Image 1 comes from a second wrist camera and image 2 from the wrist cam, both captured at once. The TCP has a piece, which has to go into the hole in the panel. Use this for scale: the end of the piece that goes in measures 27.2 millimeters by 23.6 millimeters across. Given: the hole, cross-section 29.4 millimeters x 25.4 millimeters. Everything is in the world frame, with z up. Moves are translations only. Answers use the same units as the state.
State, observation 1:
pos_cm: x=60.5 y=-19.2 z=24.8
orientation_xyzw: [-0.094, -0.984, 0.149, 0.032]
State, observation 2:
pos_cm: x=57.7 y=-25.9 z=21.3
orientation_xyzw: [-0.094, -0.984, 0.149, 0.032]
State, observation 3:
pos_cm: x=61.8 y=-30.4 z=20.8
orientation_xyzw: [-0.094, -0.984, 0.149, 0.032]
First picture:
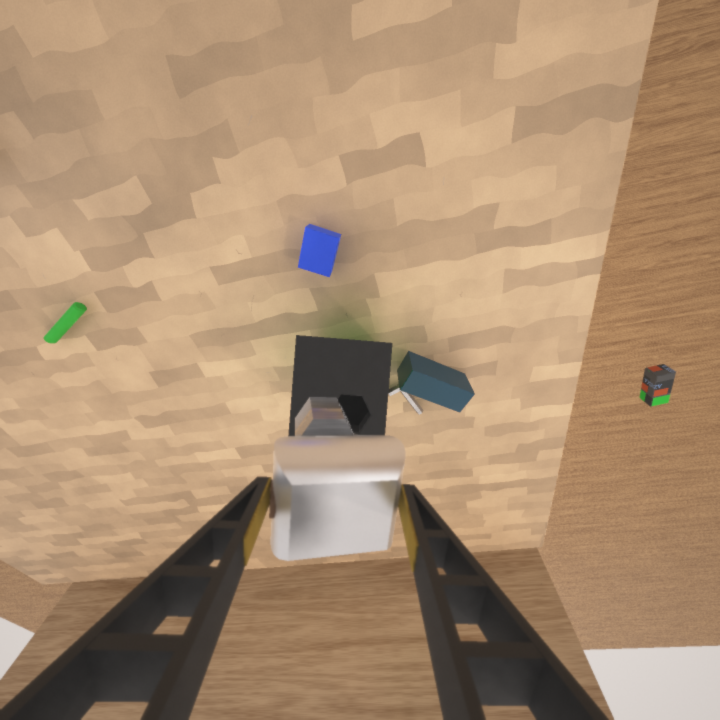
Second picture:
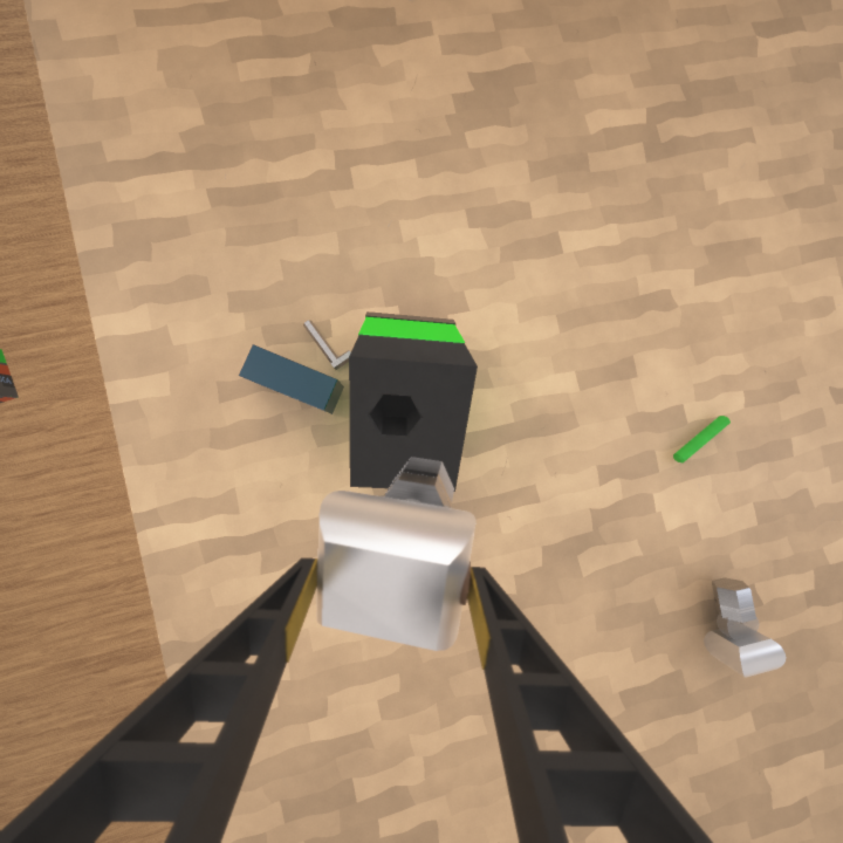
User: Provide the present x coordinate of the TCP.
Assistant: 61.8
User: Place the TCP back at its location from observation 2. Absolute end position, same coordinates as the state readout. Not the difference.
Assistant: x=57.7 y=-25.9 z=21.3
